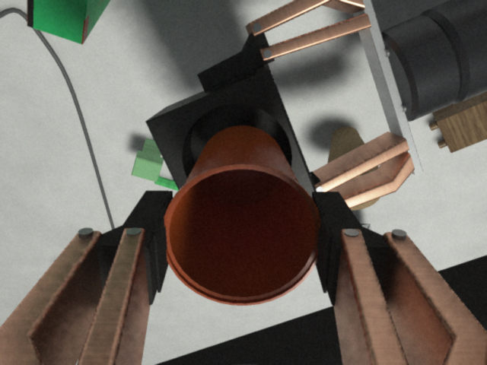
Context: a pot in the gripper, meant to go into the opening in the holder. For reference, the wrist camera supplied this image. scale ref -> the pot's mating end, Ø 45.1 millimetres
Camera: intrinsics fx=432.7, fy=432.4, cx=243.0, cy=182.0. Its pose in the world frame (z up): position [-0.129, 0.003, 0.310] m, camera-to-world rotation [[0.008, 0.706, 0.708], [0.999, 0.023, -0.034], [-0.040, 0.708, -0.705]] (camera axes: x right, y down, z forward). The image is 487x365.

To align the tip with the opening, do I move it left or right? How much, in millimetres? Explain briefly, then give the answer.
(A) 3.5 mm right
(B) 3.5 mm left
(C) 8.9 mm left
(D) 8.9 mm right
Tip at (242, 166), opening at (236, 159)
Gap along the axis ≈ 2.0 mm
Pushed straight in, it lands at (242, 165)
Its miss has a component of 6.5 px right
Scale that way ≈ 1.87 px/mm
Offset = 6.5 / 1.87 = 3.5 mm
Final answer: B
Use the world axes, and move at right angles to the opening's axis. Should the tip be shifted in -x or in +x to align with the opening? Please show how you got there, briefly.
Move right ≈ -3.5 mm, along [0.14, 0.99, 0.07]
Move away from the camera ≈ -3.2 mm, along [0.88, -0.16, 0.45]
x: -3.5 × 0.14 + -3.2 × 0.88 = -3.3 mm
Final answer: -x
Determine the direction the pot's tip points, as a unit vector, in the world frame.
[0.39, -0.04, -0.92]
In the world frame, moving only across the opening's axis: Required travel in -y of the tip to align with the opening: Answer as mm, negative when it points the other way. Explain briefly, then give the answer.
Move right ≈ -3.5 mm, along [0.14, 0.99, 0.07]
Move away from the camera ≈ -3.2 mm, along [0.88, -0.16, 0.45]
y: -3.5 × 0.99 + -3.2 × -0.16 = -3.0 mm
Final answer: 3.0
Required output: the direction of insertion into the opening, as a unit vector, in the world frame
[0.45, 0.00, -0.89]
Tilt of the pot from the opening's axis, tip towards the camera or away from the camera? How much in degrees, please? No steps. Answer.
Towards, 4°
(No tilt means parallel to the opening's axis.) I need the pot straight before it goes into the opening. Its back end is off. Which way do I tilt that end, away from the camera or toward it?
Toward the camera.
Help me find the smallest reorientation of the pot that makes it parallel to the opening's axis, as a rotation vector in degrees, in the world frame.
[2, -4, 1]
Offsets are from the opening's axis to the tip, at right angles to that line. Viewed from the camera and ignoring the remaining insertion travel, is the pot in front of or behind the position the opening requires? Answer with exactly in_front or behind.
behind
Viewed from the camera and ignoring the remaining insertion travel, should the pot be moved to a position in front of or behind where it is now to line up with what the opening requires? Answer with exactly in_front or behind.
in_front
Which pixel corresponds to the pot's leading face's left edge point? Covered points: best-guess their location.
(200, 160)
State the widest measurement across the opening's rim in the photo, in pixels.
110 px
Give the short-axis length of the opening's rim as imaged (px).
106 px
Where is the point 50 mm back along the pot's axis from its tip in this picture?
(242, 207)
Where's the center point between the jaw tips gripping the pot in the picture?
(242, 216)
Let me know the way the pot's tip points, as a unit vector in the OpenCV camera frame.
[0.00, -0.38, 0.92]
